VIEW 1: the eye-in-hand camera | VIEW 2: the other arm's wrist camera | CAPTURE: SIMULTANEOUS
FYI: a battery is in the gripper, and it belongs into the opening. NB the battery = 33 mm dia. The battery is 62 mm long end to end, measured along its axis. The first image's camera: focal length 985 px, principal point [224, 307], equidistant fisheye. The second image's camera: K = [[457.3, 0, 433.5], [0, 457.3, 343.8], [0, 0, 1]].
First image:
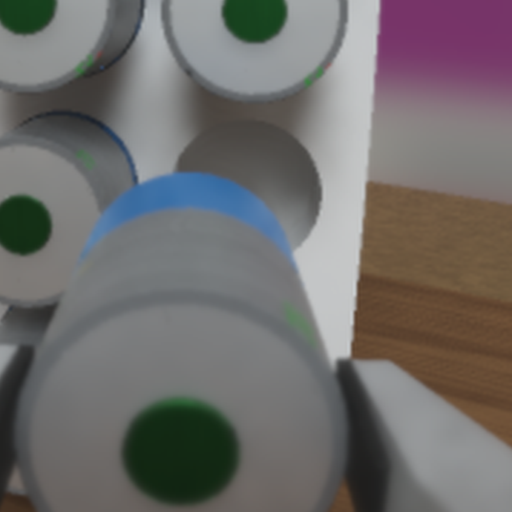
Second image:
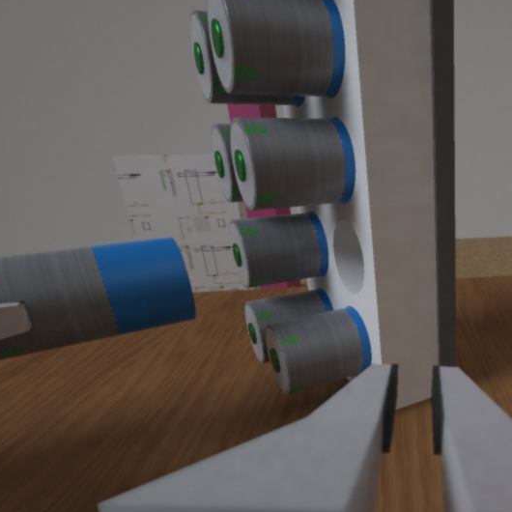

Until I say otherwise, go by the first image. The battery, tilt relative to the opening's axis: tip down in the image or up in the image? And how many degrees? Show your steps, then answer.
Tip at [188, 276]
50 mm back along its center line: [182, 405]
If it were straight, that would be at [154, 402]
The difference has a component of 2.3 px down in the image
At about 8.54 px/mm, that's 2.3 / 8.54 = 0.3 mm
Its back end leans asin(0.3 / 50) = 0° that way
Final answer: 0°
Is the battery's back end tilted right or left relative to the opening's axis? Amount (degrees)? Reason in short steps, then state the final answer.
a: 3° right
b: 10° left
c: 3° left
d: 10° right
Tip at [188, 276]
50 mm back along its center line: [182, 405]
If it were straight, that would be at [154, 402]
The difference has a component of 28.0 px right
At about 9.26 px/mm, that's 28.0 / 9.26 = 3.0 mm
Its back end leans asin(3.0 / 50) = 3° that way, so its tip points left
Final answer: a
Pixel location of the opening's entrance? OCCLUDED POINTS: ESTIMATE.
[245, 195]
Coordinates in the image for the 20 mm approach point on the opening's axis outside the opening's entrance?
[243, 214]
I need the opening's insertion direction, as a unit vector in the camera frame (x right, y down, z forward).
[0.04, -0.30, 0.95]
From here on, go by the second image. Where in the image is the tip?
[183, 278]
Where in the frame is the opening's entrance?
[348, 257]
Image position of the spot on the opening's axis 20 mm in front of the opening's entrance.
[305, 264]
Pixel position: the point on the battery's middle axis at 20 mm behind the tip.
[124, 288]
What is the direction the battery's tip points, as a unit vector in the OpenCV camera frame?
[0.80, -0.26, 0.55]
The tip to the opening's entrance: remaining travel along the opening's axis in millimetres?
67.3 mm
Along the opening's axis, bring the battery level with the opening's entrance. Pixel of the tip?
[341, 255]
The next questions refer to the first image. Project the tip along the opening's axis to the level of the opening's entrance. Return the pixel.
[210, 193]
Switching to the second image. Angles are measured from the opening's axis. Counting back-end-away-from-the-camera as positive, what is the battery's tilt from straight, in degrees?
-3 degrees
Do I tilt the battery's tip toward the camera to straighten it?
Yes.
